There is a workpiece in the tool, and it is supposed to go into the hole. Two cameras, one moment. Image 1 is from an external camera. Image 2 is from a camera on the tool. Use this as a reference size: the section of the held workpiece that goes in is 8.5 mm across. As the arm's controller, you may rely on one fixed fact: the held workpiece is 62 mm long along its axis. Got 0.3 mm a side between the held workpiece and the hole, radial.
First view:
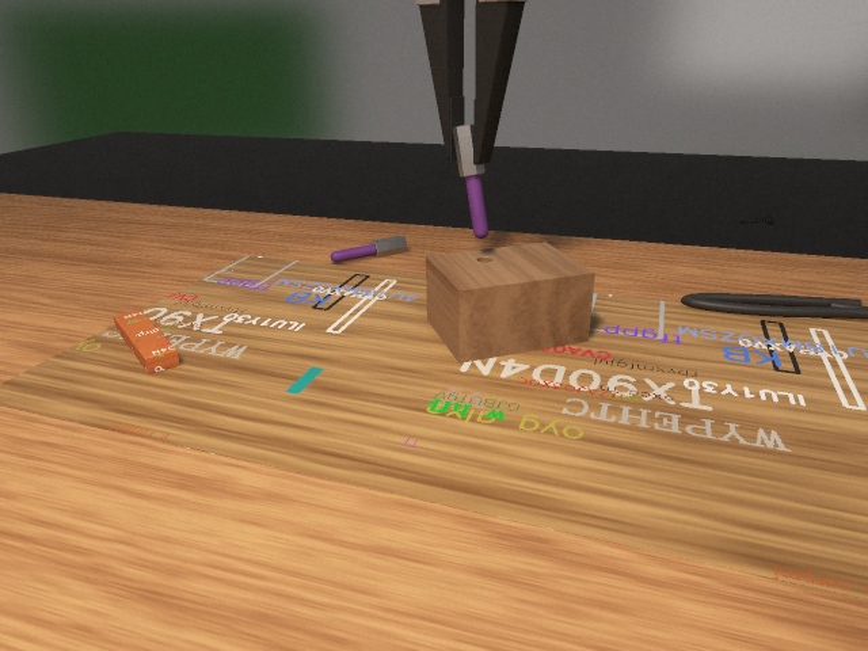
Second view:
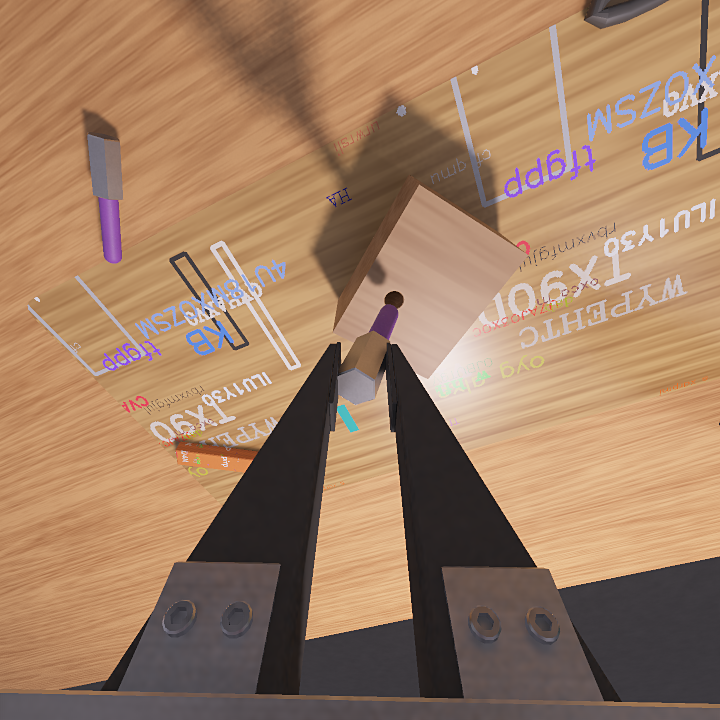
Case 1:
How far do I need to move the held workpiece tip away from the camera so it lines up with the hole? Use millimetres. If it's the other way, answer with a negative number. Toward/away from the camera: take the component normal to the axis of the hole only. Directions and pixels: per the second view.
+0.5
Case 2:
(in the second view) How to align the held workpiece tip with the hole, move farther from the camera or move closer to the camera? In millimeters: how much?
farther, 0.5 mm
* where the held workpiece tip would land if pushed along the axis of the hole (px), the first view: (481, 258)
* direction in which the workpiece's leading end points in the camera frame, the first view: [0.16, 0.95, 0.25]
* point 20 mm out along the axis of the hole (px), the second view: (397, 318)
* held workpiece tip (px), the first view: (482, 238)
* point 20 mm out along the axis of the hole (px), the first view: (485, 225)
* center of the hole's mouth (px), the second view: (394, 300)
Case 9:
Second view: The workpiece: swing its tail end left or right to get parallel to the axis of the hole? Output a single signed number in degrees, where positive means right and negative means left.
+13
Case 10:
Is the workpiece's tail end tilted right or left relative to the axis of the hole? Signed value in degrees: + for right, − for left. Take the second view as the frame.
-13
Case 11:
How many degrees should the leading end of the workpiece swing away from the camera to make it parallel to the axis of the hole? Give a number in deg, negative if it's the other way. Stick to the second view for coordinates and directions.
-4
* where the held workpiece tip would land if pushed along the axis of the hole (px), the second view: (389, 300)
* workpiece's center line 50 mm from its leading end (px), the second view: (364, 367)
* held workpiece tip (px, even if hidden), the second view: (390, 310)
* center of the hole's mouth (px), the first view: (484, 259)
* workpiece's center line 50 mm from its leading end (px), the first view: (468, 148)
